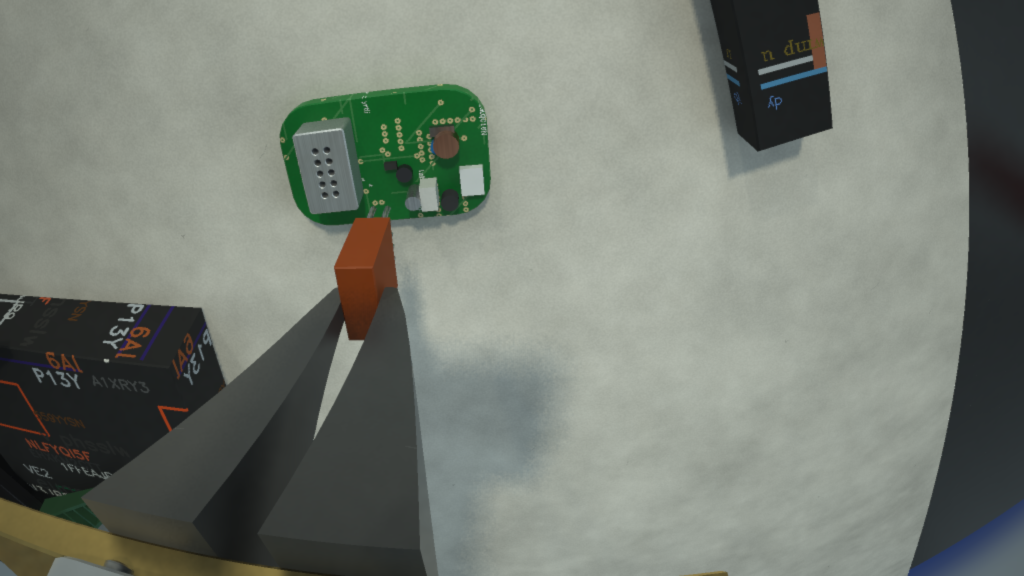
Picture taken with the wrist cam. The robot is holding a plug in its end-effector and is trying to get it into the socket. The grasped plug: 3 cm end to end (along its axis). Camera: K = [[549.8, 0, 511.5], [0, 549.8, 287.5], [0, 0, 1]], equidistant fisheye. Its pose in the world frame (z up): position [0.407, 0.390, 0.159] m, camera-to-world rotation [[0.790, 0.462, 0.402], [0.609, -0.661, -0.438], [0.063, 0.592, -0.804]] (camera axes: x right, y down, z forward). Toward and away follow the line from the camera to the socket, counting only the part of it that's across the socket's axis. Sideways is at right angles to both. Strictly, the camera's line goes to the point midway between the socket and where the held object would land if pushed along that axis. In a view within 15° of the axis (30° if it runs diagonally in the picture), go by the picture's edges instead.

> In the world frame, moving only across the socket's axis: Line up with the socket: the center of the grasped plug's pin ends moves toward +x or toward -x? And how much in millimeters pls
-x, 19.6 mm

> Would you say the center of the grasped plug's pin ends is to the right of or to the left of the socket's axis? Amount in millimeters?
Right, 20.7 mm

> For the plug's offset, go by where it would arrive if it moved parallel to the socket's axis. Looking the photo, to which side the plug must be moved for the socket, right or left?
Left

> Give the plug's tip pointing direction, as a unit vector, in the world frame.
[0.04, -0.01, -1.00]

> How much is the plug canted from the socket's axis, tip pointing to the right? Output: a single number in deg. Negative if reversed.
2

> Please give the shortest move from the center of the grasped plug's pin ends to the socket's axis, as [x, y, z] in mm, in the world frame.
[-19.6, -7.7, 0.0]

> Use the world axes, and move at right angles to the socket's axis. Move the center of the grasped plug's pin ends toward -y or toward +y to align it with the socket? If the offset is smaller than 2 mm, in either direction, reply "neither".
-y

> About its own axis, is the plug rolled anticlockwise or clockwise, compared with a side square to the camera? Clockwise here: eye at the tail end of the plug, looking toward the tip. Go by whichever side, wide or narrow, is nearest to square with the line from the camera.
Anticlockwise

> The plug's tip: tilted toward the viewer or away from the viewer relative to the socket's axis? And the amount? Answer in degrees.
Away, 1°

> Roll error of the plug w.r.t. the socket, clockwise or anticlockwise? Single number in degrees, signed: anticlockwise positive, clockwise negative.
-3
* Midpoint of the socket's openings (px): (325, 173)
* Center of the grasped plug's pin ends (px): (383, 233)
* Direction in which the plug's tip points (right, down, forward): [-0.03, -0.57, 0.82]
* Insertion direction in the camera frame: [-0.06, -0.59, 0.80]
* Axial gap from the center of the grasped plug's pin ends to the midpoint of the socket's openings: 26.4 mm
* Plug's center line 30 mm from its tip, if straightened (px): (365, 309)
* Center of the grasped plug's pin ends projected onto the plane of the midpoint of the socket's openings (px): (396, 187)
